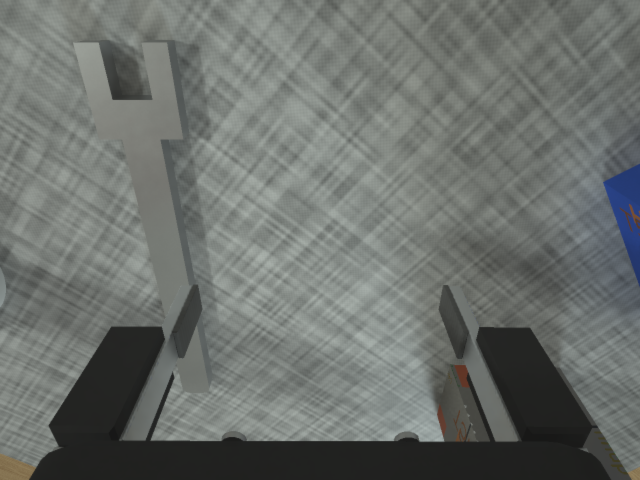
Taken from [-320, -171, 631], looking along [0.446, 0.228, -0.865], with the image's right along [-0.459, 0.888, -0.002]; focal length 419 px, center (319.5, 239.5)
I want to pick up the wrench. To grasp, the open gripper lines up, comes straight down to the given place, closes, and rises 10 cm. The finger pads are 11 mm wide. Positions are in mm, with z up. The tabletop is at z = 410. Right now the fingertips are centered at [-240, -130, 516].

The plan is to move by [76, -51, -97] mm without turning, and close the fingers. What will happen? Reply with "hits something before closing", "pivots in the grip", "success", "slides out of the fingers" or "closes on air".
success

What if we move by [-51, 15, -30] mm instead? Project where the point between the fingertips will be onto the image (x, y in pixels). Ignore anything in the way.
[421, 160]

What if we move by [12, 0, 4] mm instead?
[304, 328]
